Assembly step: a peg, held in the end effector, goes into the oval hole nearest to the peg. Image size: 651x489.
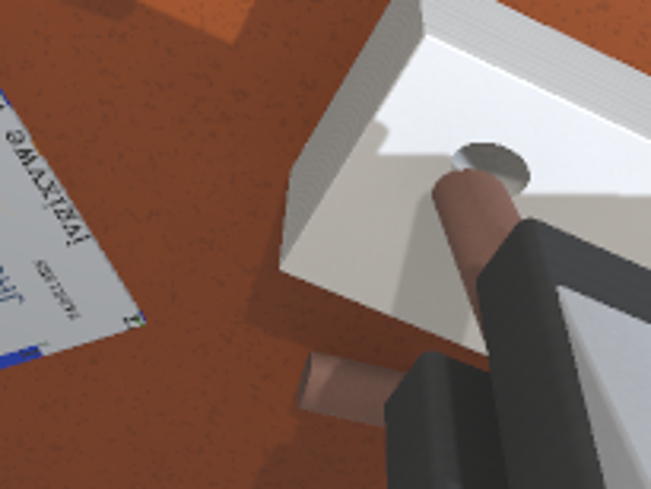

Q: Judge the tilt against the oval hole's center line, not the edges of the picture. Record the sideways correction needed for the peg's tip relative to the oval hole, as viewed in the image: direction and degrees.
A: Right, 8°
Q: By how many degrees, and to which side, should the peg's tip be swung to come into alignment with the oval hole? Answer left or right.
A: 8 degrees, right
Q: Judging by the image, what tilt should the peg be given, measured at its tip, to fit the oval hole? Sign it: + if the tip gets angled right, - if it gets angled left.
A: 8°
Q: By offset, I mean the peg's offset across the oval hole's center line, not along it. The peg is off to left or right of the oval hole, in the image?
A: Left
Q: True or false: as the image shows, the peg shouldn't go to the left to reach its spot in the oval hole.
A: True
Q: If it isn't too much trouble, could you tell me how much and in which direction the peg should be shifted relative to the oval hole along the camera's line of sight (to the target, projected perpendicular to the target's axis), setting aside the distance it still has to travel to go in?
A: 0.8 mm toward the camera
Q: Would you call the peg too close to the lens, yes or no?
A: No
